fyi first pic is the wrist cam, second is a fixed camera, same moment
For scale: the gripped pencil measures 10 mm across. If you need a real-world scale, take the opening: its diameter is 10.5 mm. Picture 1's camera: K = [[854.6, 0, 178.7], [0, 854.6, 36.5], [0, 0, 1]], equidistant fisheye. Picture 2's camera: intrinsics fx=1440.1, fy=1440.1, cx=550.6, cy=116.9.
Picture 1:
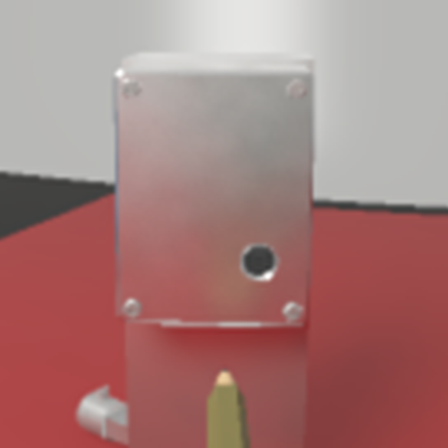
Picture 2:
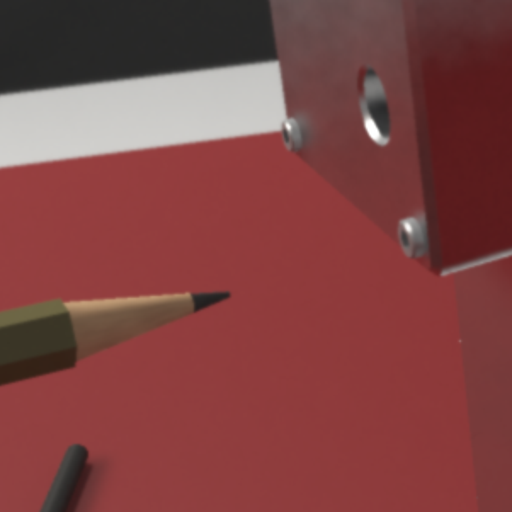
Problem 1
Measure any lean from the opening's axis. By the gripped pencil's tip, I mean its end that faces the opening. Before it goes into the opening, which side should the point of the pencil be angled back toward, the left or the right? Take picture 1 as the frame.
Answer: It should be angled back toward the right.
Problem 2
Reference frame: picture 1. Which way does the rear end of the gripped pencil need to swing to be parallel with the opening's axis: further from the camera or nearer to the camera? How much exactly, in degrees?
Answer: 4.7° further
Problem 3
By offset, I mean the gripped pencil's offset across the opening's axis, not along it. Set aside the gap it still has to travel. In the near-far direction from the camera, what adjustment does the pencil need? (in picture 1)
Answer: Move it nearer the camera.
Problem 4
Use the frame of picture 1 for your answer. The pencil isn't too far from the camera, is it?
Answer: Yes, it is.
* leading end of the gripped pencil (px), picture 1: [224, 369]
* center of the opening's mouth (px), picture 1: [258, 261]
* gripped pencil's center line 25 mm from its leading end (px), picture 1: [226, 399]
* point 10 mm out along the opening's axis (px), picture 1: [258, 271]
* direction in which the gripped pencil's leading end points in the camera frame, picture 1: [0.03, 0.05, 1.00]
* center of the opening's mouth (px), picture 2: [373, 104]
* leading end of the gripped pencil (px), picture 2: [229, 294]
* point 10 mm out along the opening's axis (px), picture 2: [308, 120]
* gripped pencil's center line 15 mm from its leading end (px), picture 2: [130, 317]
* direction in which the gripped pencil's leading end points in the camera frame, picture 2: [0.85, -0.17, 0.51]
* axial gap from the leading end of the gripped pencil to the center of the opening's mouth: 22.8 mm
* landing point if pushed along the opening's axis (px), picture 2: [370, 254]
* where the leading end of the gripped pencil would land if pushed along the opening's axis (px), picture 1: [227, 341]
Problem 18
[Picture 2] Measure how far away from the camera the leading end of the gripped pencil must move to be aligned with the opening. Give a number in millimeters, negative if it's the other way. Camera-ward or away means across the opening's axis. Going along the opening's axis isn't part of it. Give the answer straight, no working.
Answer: -19.8
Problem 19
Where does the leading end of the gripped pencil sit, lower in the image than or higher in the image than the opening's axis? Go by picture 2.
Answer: lower
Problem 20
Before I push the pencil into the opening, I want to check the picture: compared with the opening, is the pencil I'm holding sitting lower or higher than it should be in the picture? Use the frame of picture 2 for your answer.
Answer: lower
